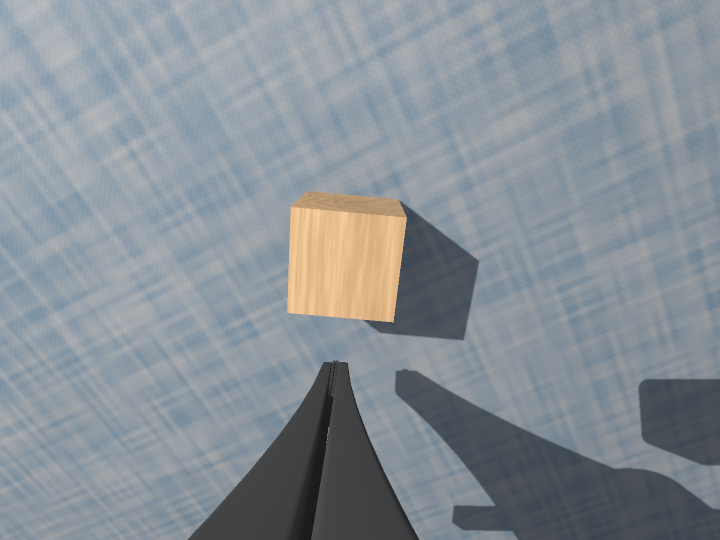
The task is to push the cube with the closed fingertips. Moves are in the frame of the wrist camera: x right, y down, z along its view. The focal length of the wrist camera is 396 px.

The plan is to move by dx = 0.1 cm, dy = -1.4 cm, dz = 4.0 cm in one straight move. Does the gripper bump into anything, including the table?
Yes

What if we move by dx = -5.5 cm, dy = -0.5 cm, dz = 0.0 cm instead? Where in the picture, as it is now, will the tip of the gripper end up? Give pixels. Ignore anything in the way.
(160, 360)

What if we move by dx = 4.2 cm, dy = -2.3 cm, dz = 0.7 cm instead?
(463, 301)

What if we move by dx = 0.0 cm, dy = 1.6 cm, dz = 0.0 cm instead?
(336, 426)
